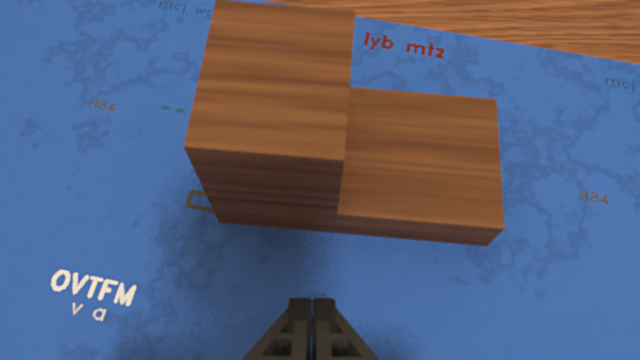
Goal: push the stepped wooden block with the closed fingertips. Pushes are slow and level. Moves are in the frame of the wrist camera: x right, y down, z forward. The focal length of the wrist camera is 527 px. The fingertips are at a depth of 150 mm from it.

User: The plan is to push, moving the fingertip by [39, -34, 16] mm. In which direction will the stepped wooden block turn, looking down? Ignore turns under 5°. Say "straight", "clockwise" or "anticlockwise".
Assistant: anticlockwise

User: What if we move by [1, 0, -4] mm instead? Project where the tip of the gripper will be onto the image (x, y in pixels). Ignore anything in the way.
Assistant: [313, 314]

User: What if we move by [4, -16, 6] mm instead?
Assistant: [325, 252]

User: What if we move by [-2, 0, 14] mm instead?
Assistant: [307, 299]
